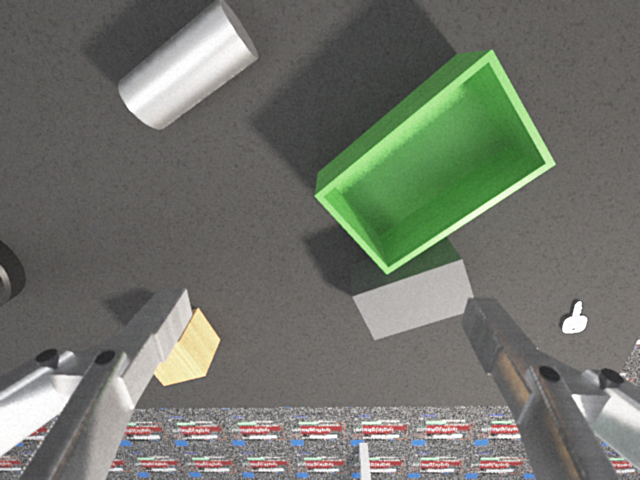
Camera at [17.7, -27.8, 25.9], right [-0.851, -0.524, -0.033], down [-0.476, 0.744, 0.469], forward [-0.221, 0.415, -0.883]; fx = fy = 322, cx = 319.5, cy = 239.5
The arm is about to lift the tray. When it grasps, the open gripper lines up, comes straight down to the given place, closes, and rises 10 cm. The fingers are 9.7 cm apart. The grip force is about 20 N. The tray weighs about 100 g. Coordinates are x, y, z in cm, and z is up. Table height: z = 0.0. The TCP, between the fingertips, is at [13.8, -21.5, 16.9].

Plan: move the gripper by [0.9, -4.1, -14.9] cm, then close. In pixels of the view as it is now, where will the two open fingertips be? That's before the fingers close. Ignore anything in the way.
[279, 123] and [418, 125]

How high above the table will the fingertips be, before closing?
2.0 cm

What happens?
It's held firmly, and lifts cleanly.
